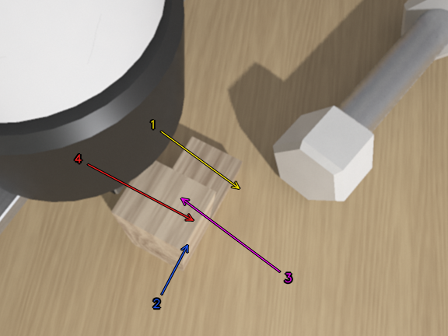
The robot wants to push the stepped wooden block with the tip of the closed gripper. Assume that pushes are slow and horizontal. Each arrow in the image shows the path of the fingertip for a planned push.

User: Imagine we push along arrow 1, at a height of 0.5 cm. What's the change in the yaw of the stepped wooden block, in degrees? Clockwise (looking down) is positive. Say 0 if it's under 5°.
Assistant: 53

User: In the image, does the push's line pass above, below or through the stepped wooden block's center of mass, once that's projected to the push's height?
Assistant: Above it

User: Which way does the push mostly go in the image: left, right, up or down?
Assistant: right

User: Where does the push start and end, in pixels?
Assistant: From (161, 131) to (238, 188)
